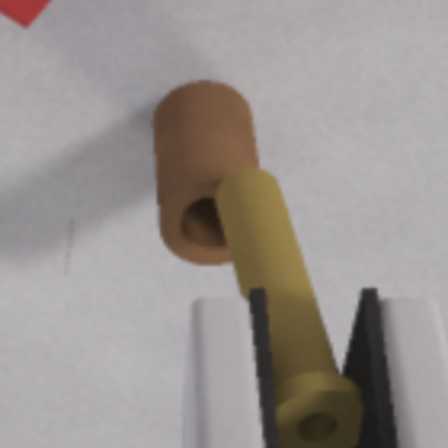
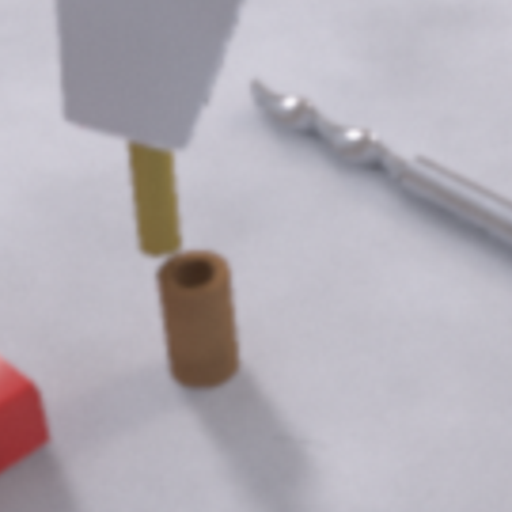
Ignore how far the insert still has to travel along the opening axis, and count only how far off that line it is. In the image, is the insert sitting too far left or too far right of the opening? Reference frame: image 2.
Left

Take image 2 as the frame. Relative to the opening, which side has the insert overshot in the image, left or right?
Left

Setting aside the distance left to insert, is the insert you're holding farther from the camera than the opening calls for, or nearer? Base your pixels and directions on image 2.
Farther

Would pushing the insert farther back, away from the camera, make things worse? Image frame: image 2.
Yes

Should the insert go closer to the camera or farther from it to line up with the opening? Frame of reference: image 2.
Closer

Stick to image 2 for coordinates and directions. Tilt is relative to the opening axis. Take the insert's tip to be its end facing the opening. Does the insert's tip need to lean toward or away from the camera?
It needs to lean away from the camera.

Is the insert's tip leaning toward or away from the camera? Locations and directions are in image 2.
It's leaning toward the camera.
